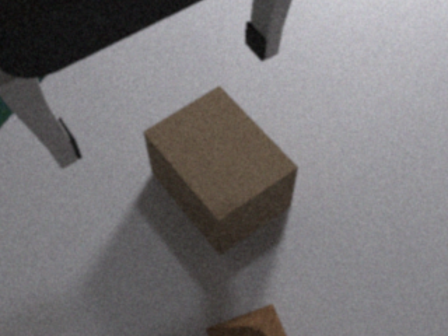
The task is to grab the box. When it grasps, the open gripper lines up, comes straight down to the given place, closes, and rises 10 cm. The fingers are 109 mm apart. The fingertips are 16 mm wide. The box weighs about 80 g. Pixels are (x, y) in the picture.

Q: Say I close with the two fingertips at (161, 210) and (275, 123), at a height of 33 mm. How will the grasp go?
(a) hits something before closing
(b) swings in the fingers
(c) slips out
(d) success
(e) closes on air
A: d
